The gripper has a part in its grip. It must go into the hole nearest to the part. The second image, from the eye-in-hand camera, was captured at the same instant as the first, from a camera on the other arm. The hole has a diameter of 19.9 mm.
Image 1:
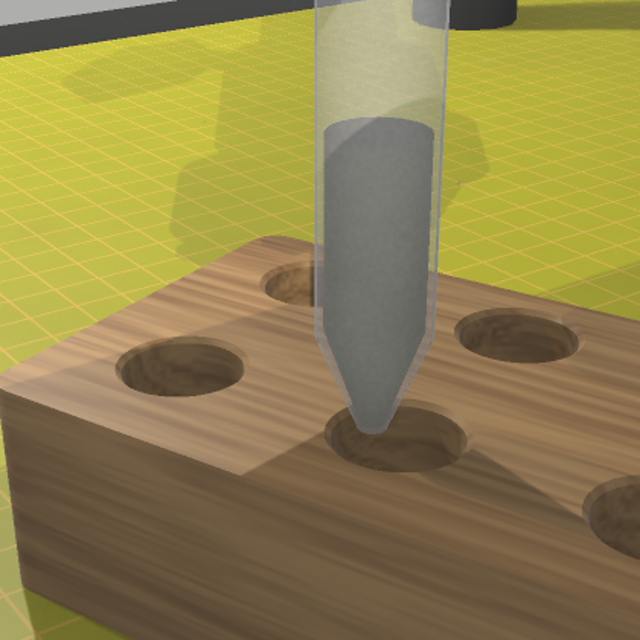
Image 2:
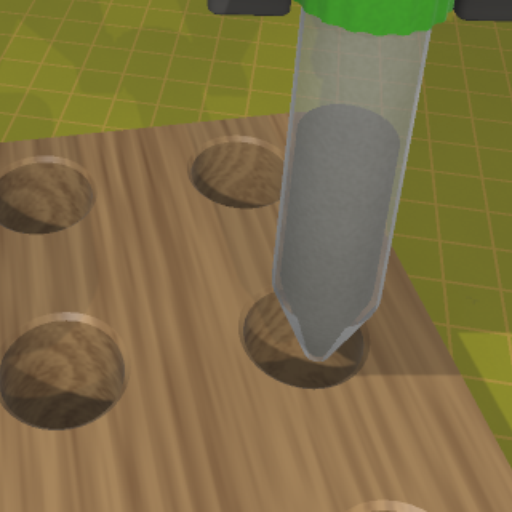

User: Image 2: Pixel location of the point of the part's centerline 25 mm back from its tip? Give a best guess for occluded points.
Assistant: (333, 236)
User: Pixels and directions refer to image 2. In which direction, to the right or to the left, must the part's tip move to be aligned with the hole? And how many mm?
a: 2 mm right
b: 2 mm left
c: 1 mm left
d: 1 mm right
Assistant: b
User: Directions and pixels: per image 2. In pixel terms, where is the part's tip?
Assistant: (316, 350)
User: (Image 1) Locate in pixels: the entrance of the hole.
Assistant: (398, 433)
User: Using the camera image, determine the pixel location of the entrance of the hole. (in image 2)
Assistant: (303, 331)
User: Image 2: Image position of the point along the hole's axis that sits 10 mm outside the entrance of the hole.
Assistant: (309, 288)
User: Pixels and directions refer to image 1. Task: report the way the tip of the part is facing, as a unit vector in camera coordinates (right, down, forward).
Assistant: [0.01, 0.89, 0.46]
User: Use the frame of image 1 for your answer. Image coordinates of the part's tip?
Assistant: (372, 427)
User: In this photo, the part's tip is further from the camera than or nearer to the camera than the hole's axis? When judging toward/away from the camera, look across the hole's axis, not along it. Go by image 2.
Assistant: nearer
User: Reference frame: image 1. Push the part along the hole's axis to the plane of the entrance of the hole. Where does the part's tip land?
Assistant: (372, 427)
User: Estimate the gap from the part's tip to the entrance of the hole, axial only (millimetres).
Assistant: 0
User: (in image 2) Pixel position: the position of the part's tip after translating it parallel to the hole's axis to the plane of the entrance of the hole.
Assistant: (316, 351)
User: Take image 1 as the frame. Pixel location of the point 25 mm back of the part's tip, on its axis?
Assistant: (375, 268)
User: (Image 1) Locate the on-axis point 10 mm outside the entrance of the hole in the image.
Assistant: (401, 372)
